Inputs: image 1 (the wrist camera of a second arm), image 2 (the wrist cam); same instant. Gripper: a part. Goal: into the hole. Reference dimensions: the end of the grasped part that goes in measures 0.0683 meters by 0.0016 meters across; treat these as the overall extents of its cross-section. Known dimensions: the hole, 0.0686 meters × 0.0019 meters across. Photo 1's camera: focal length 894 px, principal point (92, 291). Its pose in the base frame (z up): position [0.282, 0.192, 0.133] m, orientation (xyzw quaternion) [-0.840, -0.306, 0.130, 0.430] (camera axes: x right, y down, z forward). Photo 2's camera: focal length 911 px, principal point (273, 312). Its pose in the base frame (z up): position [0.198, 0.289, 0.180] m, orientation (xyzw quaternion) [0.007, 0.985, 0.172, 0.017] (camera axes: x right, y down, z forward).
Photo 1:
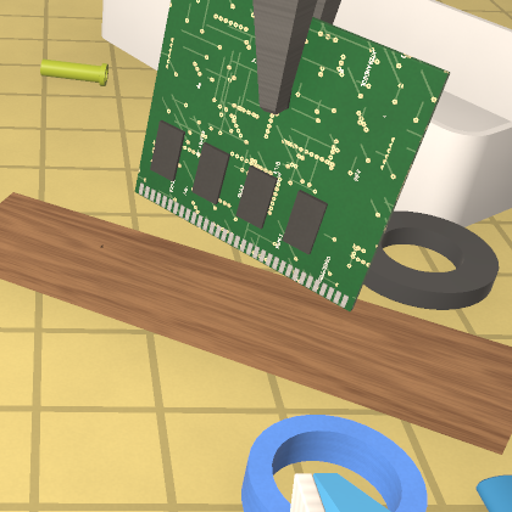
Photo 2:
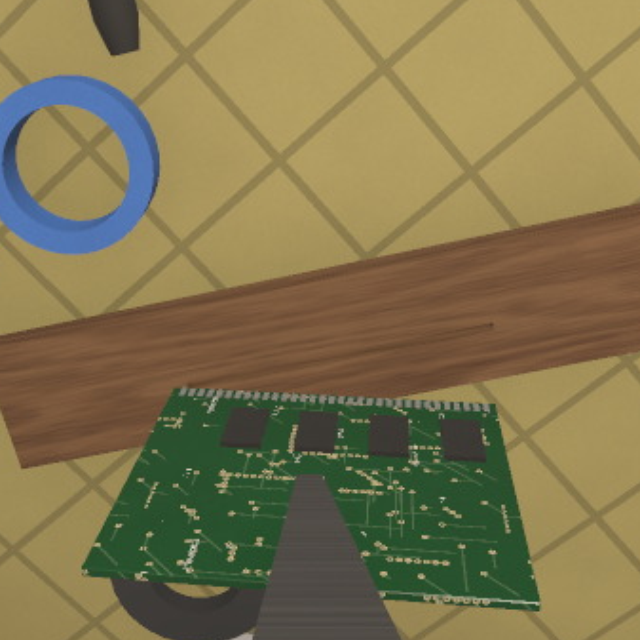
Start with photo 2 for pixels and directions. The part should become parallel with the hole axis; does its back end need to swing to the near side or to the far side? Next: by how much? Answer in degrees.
near side, 1 degree
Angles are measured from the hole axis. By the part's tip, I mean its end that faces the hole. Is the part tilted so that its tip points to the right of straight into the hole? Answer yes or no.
yes
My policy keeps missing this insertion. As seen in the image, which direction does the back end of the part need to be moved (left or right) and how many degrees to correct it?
Right, 5 degrees
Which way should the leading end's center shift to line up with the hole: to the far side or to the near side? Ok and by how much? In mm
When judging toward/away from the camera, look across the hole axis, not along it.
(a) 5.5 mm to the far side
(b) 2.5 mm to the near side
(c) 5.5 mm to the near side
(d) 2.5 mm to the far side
c
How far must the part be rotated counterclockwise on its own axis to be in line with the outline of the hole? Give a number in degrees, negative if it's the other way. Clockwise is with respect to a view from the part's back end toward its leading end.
13
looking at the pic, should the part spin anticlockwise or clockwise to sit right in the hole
anticlockwise
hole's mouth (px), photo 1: (216, 282)
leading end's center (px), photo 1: (237, 247)
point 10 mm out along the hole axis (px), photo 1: (220, 251)
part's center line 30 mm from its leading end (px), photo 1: (265, 149)
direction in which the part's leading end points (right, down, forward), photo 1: [-0.13, 0.77, 0.63]
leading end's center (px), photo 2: (331, 398)
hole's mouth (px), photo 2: (337, 357)
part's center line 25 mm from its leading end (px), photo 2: (323, 457)
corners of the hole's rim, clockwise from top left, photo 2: (191, 382), (487, 323), (488, 331), (193, 389)
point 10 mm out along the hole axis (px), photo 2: (339, 375)
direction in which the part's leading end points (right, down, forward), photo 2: [0.12, -0.35, 0.93]
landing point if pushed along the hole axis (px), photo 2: (330, 380)
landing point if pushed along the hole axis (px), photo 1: (232, 275)
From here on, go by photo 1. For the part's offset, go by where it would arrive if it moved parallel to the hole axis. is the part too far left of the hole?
no
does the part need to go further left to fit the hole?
yes
